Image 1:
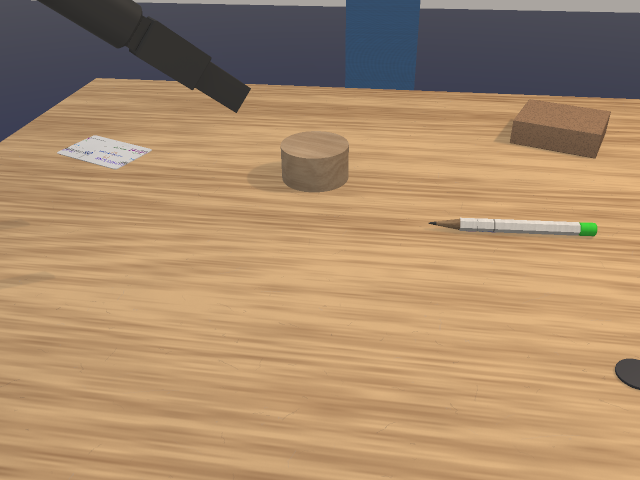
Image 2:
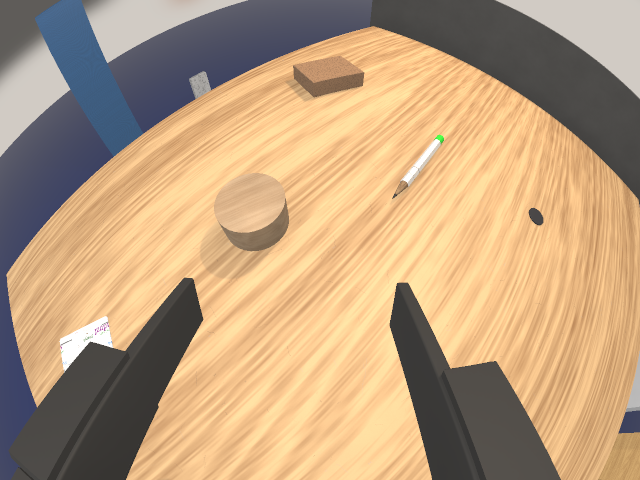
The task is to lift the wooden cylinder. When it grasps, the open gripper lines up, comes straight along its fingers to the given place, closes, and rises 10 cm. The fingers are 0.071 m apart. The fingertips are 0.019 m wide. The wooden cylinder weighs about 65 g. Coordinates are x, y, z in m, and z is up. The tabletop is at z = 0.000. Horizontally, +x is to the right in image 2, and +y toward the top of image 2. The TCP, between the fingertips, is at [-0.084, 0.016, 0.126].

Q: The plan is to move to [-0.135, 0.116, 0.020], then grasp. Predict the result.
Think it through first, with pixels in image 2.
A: Open fingertips: [214, 222] and [291, 222]
Their height above the table: 0.020 m
Way in: clear.
The fingers overlap it by 0.023 m from their tips.
Width at the pads: 0.061 m
Once gripped, the pads press on it about 15° from head-on.
Weight: about 65 g
Center of mass: [252, 211]
The pads can hold that.
Answer: It's held firmly, and lifts cleanly.
